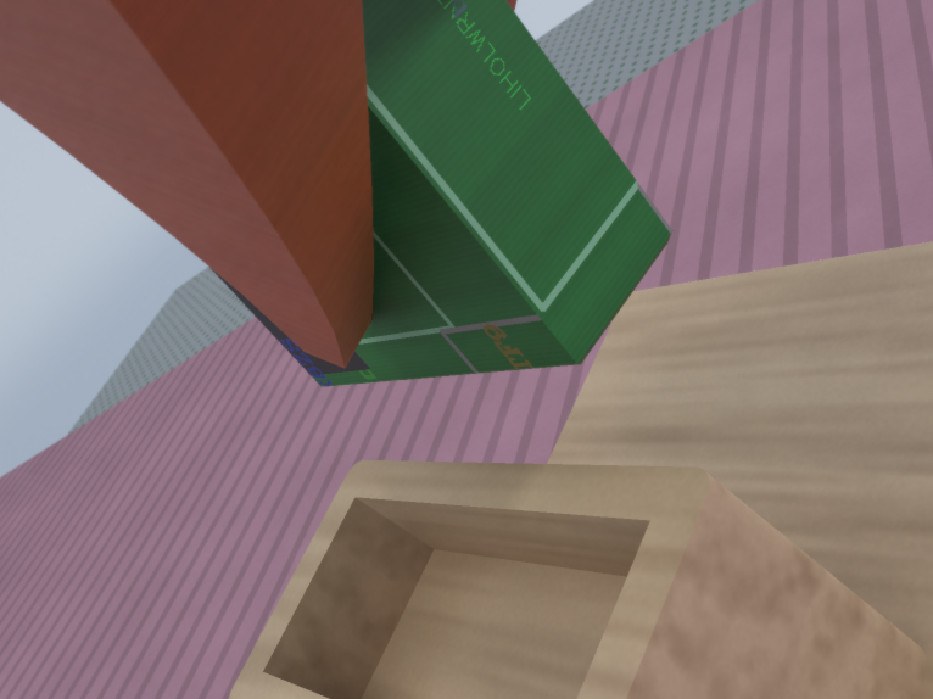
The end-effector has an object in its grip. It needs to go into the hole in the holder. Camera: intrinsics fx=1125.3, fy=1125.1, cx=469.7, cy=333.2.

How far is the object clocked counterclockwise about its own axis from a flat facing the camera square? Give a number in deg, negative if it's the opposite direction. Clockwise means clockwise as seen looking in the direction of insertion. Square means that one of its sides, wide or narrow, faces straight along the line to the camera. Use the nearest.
30
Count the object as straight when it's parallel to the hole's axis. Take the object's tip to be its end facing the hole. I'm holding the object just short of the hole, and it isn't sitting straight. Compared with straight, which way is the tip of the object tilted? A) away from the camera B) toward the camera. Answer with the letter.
B
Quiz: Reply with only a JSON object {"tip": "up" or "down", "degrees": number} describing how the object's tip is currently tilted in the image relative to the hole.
{"tip": "down", "degrees": 11}
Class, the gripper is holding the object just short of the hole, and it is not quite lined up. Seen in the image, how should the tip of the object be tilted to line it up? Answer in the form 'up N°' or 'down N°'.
up 11°
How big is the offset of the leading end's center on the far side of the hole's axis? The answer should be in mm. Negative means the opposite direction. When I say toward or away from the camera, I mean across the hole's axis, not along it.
10.8
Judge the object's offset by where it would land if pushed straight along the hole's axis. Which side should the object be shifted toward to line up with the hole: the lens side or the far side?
the lens side
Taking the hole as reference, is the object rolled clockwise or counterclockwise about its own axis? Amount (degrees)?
Counterclockwise, 1°
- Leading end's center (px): [479, 323]
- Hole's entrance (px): [426, 607]
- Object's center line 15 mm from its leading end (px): [402, 232]
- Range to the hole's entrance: 13.3 cm
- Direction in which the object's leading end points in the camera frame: [0.60, 0.71, 0.36]
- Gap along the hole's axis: 10.4 mm
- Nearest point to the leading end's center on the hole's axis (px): [358, 565]
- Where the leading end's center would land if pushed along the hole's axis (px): [537, 369]
